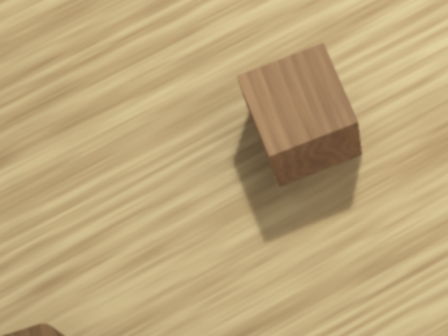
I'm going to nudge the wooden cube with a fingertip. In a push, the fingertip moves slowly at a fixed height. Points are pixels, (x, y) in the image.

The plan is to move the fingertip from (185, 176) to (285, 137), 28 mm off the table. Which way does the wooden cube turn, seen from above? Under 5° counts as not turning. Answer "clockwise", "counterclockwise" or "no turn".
counterclockwise

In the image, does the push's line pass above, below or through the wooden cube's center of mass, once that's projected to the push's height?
Below it

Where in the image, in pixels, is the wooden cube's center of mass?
(301, 116)
